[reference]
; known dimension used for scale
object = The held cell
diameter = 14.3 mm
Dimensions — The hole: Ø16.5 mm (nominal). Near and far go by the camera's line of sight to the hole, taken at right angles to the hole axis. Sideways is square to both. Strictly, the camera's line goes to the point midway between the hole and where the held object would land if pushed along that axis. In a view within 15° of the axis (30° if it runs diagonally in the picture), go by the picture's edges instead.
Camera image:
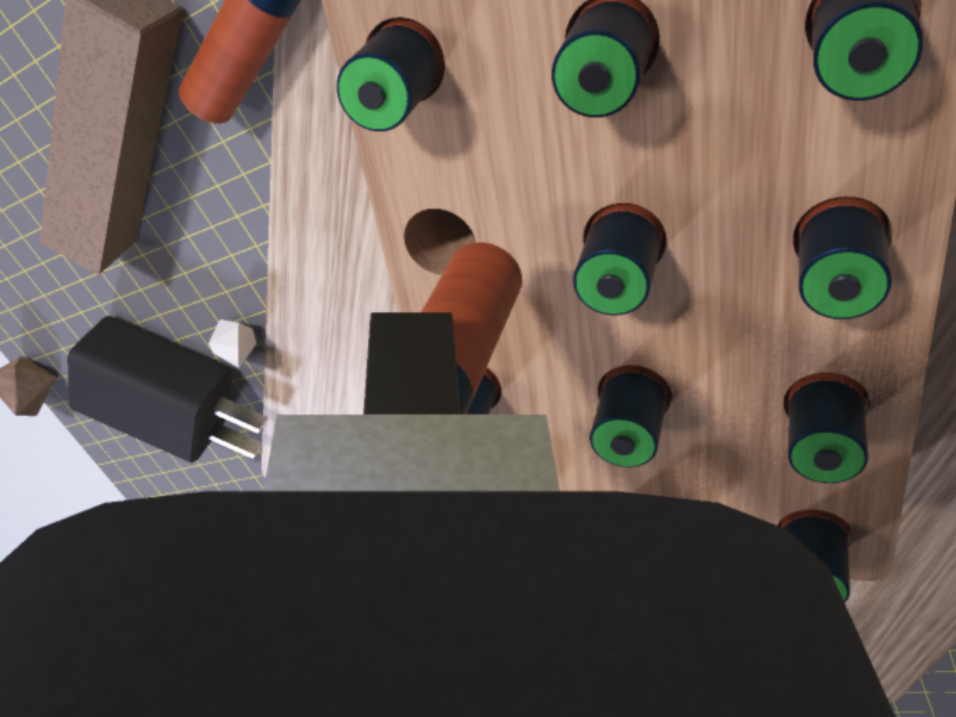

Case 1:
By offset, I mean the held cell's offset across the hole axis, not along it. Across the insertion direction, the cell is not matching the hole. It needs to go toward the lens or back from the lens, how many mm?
Back from the lens, 13.9 mm.

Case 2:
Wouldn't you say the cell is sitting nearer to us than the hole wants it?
Yes

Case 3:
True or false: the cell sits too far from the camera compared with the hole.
False

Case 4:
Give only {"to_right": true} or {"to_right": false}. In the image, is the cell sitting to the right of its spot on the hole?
{"to_right": true}

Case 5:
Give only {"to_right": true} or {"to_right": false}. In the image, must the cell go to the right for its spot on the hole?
{"to_right": false}
